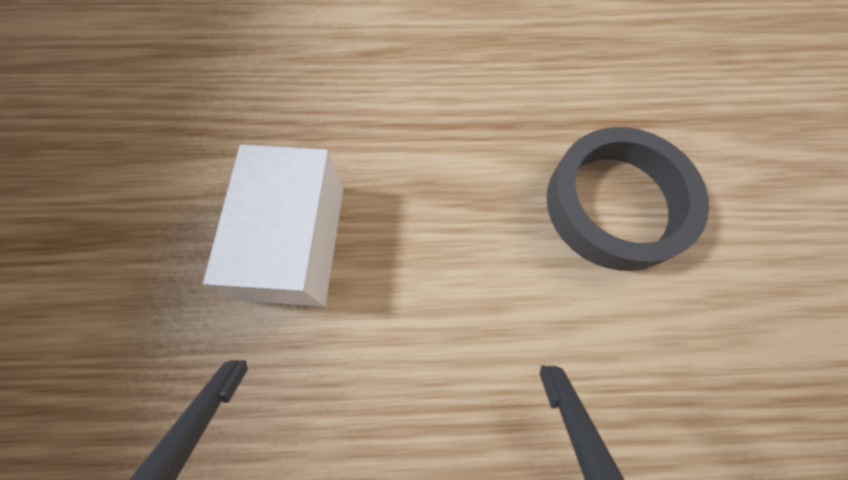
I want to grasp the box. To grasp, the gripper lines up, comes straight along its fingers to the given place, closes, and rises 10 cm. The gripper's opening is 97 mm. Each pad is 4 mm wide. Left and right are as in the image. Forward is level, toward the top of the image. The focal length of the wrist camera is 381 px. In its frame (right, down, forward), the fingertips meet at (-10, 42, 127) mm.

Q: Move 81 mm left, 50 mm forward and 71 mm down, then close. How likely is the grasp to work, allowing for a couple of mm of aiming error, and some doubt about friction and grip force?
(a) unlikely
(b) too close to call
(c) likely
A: c

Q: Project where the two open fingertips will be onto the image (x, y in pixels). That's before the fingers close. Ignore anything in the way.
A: (172, 273) and (347, 275)

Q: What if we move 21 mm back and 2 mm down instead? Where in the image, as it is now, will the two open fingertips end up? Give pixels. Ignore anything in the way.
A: (240, 431) and (544, 437)

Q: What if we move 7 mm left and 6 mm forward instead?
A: (230, 344) and (517, 349)

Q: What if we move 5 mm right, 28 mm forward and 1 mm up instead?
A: (272, 281) and (545, 285)

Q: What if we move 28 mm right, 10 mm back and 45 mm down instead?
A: (352, 391) and (576, 395)

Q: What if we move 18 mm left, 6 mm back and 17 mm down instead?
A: (216, 382) and (479, 386)

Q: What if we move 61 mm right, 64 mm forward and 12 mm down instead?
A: (429, 205) and (661, 209)

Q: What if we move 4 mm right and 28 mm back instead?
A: (247, 460) and (562, 465)
